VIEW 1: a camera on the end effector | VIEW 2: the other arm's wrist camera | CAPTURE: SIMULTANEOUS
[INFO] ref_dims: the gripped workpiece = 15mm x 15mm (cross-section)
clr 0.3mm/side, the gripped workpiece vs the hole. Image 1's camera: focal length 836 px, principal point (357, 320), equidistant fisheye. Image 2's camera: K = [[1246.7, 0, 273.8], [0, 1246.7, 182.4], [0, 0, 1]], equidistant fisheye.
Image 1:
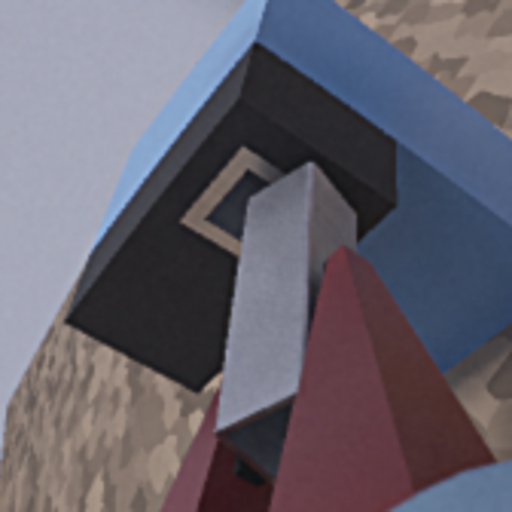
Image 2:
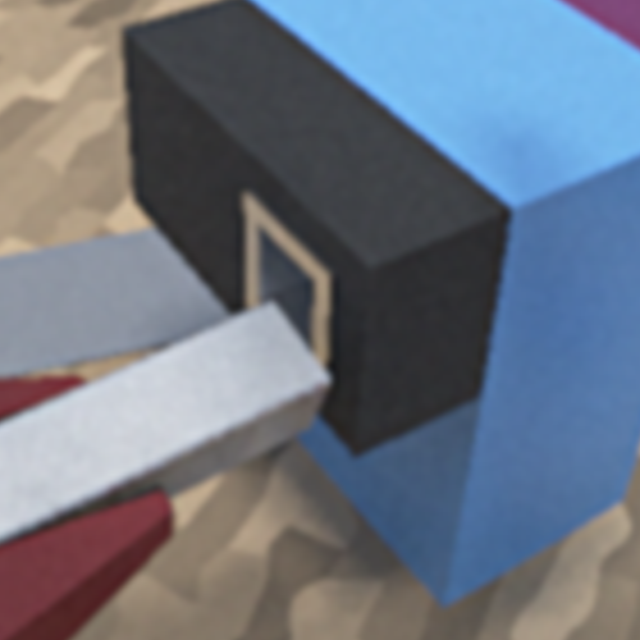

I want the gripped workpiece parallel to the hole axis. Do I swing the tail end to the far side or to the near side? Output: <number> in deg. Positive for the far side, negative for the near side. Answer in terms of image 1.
3

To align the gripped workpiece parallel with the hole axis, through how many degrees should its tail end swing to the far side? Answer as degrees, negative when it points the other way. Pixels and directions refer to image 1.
3

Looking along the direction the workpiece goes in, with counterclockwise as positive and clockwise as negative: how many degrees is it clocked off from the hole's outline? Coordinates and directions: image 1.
-17°

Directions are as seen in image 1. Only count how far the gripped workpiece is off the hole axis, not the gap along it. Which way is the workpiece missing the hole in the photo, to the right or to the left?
It's missing it to the right.

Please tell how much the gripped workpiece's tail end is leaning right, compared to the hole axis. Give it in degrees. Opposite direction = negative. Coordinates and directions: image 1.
2

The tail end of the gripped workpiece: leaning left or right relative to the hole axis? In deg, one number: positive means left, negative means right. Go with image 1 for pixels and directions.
-2

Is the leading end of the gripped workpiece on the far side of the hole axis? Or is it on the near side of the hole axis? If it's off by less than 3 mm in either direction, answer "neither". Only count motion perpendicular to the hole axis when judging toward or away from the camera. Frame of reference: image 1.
near side

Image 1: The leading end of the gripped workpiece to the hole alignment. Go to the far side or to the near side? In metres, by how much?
0.007 m to the far side

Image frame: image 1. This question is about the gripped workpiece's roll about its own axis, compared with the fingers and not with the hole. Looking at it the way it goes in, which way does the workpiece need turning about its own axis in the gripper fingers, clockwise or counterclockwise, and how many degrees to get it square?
17° counterclockwise

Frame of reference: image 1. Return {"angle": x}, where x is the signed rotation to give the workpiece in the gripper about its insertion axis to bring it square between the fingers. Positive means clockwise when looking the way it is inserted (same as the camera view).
{"angle": -17}
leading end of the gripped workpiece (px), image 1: (302, 209)
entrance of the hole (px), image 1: (257, 215)
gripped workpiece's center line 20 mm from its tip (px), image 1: (298, 276)
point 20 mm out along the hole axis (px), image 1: (245, 283)
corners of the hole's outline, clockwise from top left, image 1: (247, 168), (313, 210), (267, 257), (203, 219)
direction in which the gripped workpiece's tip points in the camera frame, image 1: [-0.02, -0.66, 0.75]
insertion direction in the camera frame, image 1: [0.02, -0.70, 0.72]
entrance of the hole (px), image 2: (284, 291)
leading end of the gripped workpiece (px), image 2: (289, 365)
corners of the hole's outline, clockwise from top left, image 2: (257, 221), (315, 280), (312, 360), (257, 300)
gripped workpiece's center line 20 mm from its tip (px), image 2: (168, 424)
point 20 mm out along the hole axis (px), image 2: (164, 339)
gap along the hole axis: 0.006 m
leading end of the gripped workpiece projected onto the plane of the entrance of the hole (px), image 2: (323, 351)
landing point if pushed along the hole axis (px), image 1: (304, 191)
